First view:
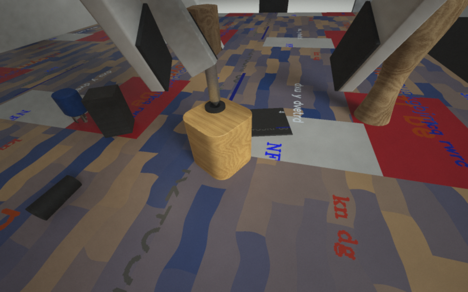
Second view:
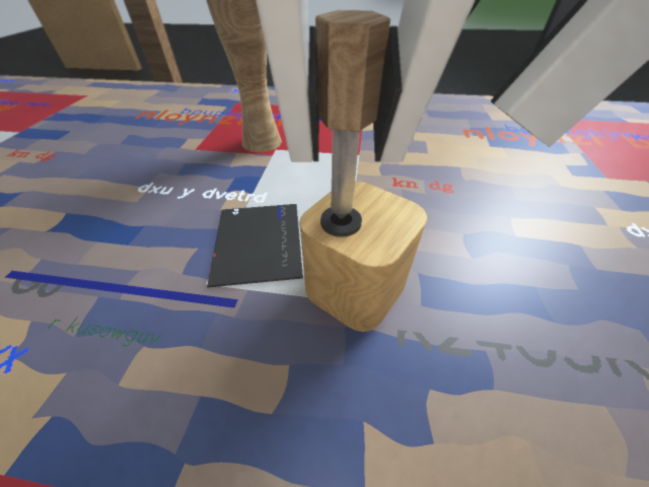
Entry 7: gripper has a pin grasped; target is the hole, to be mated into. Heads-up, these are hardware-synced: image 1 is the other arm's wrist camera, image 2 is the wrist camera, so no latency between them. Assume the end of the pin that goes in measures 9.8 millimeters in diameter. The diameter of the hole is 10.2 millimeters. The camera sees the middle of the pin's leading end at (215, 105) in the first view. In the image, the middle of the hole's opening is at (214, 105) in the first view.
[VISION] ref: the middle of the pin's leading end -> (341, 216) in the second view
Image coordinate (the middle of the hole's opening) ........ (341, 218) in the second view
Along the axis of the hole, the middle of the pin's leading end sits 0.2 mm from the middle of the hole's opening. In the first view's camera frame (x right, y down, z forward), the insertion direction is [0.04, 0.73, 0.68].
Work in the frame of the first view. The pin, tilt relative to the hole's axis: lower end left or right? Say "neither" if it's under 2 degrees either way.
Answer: neither
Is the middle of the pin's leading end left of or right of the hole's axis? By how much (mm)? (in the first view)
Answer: right, 0.8 mm
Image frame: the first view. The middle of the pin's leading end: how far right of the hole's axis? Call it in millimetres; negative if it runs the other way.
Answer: 0.8
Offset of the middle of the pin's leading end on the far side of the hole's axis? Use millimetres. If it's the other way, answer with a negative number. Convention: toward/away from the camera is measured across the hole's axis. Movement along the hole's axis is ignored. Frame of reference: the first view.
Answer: -0.2
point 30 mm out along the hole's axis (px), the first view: (210, 72)
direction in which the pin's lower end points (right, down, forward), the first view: [0.06, 0.73, 0.68]
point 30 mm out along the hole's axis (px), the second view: (344, 159)
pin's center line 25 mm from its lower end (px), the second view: (343, 170)
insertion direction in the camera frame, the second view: [0.01, 0.69, 0.72]
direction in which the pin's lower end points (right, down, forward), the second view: [0.01, 0.68, 0.74]
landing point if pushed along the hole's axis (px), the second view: (341, 217)
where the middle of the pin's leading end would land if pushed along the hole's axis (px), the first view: (215, 105)
